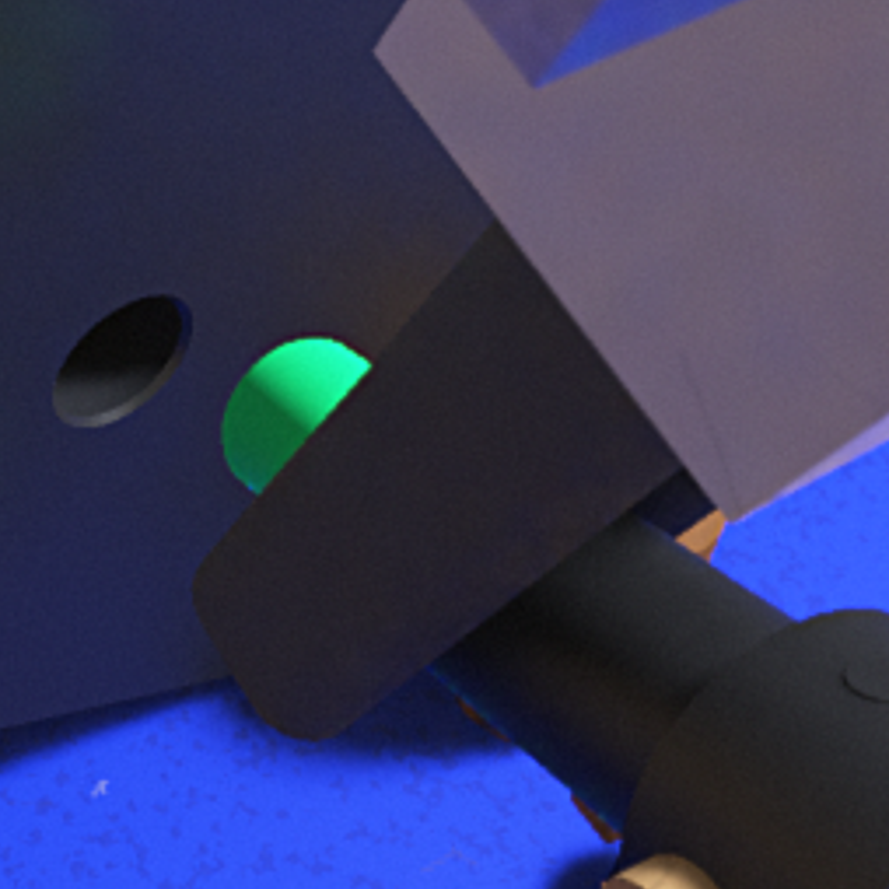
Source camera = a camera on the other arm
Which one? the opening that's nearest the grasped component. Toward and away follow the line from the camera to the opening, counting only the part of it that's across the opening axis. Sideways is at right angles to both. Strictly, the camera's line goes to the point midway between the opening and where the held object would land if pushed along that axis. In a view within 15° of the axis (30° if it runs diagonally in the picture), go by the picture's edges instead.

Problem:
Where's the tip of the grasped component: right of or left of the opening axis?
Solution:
right
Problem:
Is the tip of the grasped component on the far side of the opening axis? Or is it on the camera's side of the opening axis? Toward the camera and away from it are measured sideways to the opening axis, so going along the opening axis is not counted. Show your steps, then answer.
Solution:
Tip at (290,412), opening at (123,362)
Gap along the axis ≈ 26.8 mm
Pushed straight in, it lands at (131,253)
Its miss has a component of 73.7 px towards the camera
Scale that way ≈ 4.99 px/mm
Offset = 73.7 / 4.99 = 14.8 mm
Answer: camera's side
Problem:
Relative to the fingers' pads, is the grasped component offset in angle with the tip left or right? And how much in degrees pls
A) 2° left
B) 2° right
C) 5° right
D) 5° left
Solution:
C
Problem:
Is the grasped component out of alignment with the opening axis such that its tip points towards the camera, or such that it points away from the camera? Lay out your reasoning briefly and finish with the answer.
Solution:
If it were straight, the grasped component would be seen about 62° from end-on
It's seen about 45° from end-on
Its back end leans 62 - 45 = 17° towards the camera, so its tip points away from the camera
Answer: away
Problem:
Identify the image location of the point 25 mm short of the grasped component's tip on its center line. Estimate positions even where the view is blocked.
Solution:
(455,537)
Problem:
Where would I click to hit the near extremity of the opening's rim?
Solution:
(93,332)
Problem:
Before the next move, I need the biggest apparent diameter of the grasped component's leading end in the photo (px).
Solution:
159
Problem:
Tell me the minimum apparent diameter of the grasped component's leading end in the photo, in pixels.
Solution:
115
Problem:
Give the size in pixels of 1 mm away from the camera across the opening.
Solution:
4.8
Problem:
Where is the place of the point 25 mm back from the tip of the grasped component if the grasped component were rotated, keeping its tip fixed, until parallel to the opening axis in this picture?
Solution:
(466,589)
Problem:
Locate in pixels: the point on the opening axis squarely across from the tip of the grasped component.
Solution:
(273,521)
